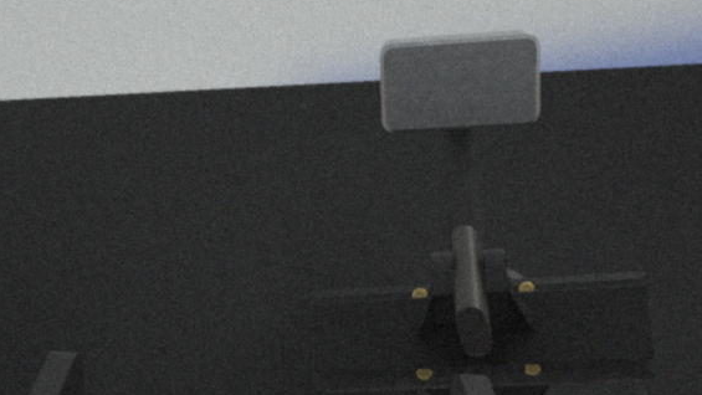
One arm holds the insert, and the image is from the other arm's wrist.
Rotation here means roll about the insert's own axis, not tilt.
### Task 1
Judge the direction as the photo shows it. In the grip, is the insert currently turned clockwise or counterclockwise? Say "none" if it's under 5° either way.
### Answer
counterclockwise
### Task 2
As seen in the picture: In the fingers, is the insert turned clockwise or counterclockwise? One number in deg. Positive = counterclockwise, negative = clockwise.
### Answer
9.8
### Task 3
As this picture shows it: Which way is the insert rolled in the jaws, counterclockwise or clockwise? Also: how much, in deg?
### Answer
9.8° counterclockwise
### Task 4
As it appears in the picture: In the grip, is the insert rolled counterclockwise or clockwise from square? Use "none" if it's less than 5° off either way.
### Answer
counterclockwise
